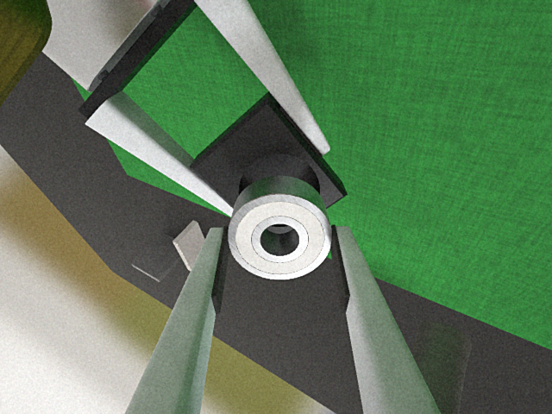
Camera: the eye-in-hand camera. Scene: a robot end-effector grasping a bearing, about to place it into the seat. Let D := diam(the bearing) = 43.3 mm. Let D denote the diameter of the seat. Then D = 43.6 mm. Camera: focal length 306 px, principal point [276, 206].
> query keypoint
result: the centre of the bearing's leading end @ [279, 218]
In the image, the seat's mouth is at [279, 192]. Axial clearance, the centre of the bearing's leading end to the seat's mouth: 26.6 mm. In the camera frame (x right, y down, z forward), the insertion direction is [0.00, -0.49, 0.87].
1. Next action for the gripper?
It's lined up and straight, so push it straight in.

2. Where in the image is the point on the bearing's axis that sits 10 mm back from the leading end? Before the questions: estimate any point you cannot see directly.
[279, 230]

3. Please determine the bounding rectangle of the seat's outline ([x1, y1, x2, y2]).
[238, 153, 320, 226]

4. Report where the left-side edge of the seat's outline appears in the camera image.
[238, 193]

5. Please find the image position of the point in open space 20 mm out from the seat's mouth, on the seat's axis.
[279, 211]

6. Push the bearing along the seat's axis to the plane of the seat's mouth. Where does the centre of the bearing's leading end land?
[279, 192]

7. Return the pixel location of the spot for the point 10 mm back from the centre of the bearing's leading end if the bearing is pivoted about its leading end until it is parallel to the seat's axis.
[279, 230]

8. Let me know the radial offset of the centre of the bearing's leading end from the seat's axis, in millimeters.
0
